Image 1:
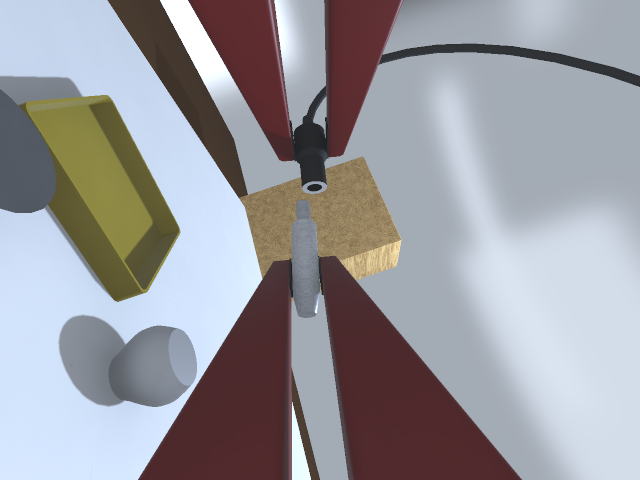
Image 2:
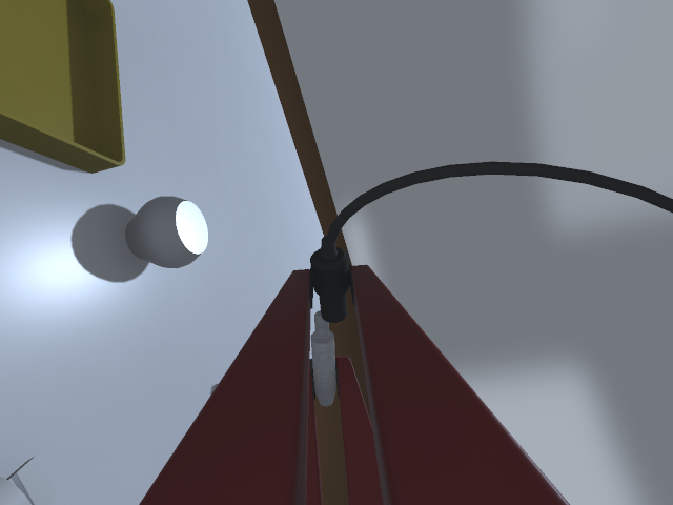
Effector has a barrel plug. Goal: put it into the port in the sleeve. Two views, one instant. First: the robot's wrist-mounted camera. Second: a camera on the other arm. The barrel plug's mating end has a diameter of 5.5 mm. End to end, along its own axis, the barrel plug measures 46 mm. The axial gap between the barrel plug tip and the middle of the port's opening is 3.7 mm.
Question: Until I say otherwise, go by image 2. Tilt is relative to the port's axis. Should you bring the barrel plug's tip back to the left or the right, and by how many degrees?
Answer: The left, 2°
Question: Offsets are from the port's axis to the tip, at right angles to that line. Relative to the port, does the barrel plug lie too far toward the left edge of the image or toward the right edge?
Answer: It lies too far toward the left edge.
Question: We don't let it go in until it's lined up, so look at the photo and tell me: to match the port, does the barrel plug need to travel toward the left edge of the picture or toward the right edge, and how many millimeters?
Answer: Toward the right edge, 5 mm
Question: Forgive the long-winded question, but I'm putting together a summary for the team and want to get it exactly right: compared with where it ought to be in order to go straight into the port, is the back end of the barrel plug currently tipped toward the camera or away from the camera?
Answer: Toward
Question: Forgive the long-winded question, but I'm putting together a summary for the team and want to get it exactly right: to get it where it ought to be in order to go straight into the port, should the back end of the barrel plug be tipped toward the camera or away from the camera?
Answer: Away
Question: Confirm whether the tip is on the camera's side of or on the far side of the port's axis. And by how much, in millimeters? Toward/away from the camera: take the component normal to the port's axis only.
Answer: far side, 5 mm
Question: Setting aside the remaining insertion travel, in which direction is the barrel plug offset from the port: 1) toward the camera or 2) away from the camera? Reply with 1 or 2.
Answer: 2
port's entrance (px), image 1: (314, 187)
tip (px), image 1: (303, 202)
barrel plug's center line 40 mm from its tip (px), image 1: (306, 298)
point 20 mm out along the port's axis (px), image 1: (319, 236)
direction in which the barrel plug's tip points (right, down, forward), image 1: [-0.06, -0.85, 0.52]
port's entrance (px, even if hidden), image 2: (334, 313)
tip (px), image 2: (321, 313)
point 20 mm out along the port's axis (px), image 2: (337, 349)
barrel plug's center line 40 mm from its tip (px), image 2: (325, 391)
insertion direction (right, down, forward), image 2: [-0.06, -0.81, -0.58]
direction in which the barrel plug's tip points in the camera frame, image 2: [-0.03, -0.91, -0.42]
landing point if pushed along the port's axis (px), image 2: (320, 306)
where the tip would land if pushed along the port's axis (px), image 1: (302, 194)
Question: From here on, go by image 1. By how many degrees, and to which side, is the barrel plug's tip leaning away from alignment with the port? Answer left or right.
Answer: 2 degrees, right
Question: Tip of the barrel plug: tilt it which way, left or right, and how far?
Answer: 2° to the left
